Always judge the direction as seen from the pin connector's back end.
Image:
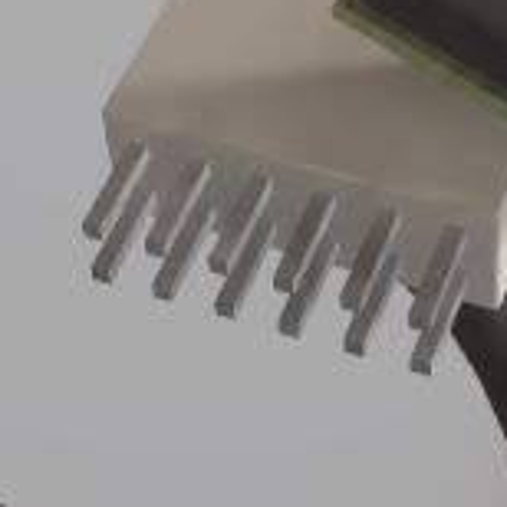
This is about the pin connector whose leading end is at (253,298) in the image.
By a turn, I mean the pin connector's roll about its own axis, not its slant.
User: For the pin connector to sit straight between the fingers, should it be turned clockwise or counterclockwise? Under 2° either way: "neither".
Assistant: Counterclockwise
